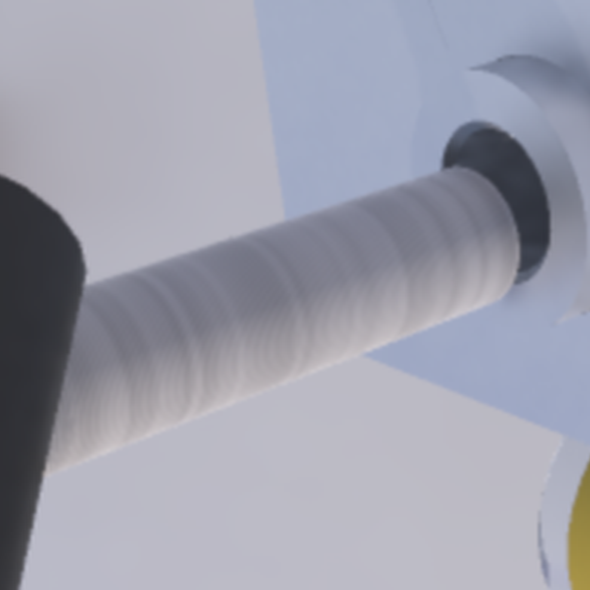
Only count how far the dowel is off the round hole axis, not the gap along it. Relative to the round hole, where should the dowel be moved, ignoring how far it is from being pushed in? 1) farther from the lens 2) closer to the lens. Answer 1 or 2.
2
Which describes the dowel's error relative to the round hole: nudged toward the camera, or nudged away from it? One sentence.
It's nudged away from the camera.
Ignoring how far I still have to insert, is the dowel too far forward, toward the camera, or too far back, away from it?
It's too far back.
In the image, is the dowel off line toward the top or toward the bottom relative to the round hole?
Toward the bottom
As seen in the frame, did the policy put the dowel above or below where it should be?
Below
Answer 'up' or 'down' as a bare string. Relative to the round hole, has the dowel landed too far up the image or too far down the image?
down
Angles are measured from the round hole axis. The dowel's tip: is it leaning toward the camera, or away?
away
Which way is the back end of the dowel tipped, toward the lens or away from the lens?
Toward the lens
